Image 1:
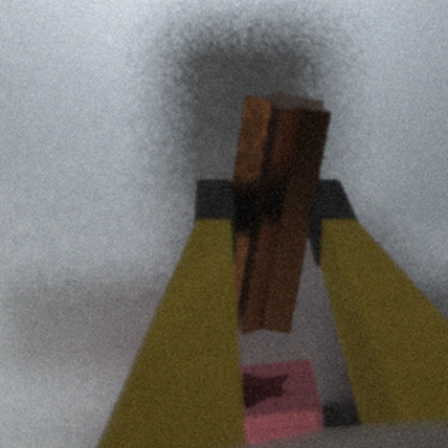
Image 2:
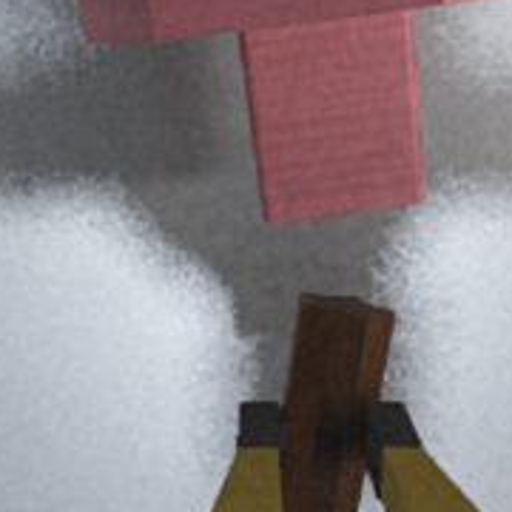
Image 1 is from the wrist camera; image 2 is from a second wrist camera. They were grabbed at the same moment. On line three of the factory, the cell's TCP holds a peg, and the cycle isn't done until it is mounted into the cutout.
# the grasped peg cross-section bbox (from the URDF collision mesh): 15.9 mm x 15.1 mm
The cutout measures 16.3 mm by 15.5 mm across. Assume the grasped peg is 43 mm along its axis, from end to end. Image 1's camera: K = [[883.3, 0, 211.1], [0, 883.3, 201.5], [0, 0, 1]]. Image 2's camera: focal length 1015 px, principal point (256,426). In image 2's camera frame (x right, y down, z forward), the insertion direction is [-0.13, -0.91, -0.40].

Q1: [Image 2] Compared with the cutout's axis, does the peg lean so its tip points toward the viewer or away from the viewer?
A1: Away

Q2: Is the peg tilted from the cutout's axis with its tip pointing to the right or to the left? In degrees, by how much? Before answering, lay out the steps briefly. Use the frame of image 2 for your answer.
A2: Tip at (343,303)
30 mm back along its center line: (313,480)
If it were straight, that would be at (361,475)
The difference has a component of 48.3 px to the left
At about 6.02 px/mm, that's 48.3 / 6.02 = 8.0 mm
Its tail end leans asin(8.0 / 30) = 15° that way, so its tip points to the right
Answer: 15° right
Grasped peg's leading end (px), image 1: (253,318)
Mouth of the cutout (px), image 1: (258,388)
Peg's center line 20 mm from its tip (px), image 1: (270,222)
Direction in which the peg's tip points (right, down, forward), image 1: [-0.14, 0.94, 0.32]
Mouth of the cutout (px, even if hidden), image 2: (338,199)
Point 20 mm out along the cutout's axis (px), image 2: (351,324)
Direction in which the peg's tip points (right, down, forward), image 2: [0.14, -0.93, -0.34]
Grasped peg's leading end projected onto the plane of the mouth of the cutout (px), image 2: (333,202)
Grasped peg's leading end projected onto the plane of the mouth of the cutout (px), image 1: (263,391)

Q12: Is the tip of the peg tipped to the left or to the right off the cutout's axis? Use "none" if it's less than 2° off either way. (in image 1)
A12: Left
